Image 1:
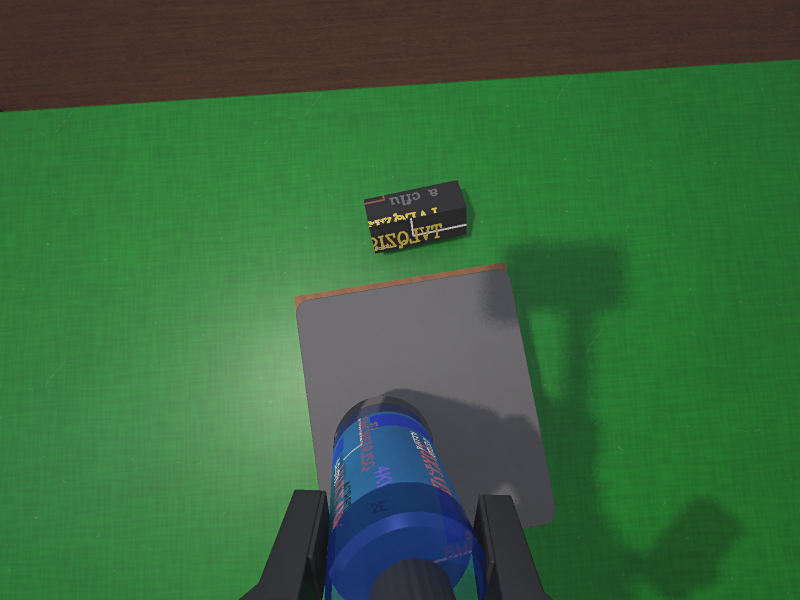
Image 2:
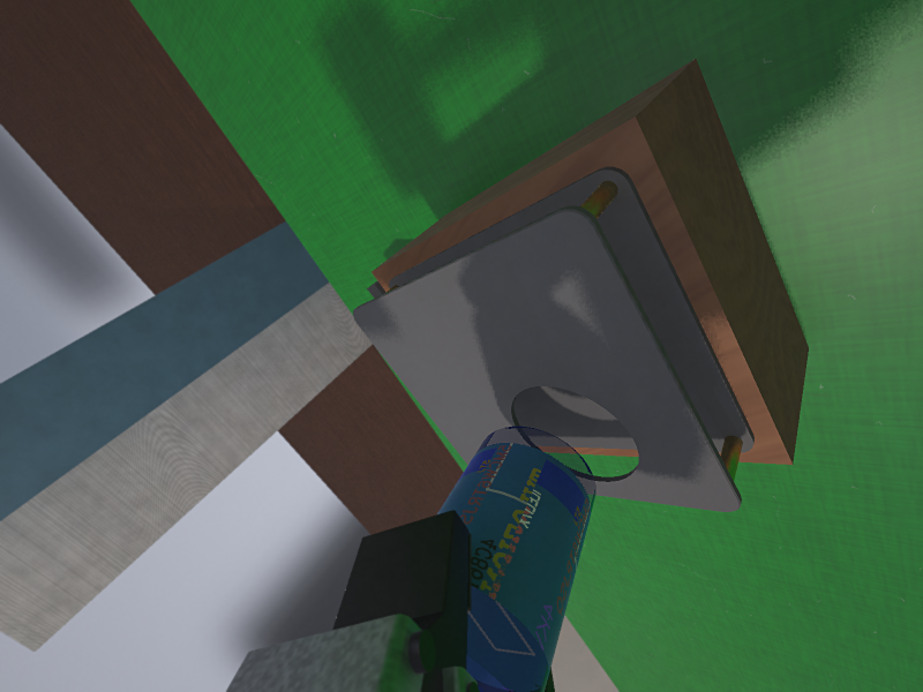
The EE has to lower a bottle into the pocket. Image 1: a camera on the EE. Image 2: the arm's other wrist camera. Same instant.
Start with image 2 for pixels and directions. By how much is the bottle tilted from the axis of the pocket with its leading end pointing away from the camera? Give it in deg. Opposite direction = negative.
15

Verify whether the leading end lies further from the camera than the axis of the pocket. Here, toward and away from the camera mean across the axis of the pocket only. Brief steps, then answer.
Image 2: leading end at [535, 471], pocket at [569, 436]
Image 1: leading end at [381, 447], pocket at [383, 447]
Let g be the gap along the axis, d the offset away from image 2's camera, and s the offset to the right in image 2
s ≈ -3.9 mm
In image 2 it looks 15.3 mm out along the axis: 0.83 g + 0.55 d + 0.01 s = 15.3
In image 1 it looks -0.6 mm across the axis (right is positive): -0.9 d - 0.44 s = -0.6
Solving: g = 16.8 mm, d = 2.6 mm
Answer: yes

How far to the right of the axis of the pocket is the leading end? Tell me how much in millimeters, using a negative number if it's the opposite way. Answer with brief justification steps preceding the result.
Leading end at [535, 471], pocket at [569, 436]
Gap along the axis ≈ 16.7 mm
Pushed straight in, it lands at [557, 433]
Its miss has a component of 12.0 px to the left
Scale that way ≈ 3.08 px/mm
Offset = 12.0 / 3.08 = 3.9 mm
Answer: -3.9

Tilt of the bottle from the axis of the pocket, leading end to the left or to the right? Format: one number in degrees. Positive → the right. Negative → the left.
-5

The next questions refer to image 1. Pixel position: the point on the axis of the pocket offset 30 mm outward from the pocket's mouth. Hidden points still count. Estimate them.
[378, 470]

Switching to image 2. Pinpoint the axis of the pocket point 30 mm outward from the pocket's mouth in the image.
[529, 510]

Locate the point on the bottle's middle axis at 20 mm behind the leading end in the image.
[514, 519]

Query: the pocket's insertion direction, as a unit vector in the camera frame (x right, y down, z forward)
[0.55, -0.61, 0.57]

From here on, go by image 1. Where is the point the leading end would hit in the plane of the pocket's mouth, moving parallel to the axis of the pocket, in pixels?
[384, 436]
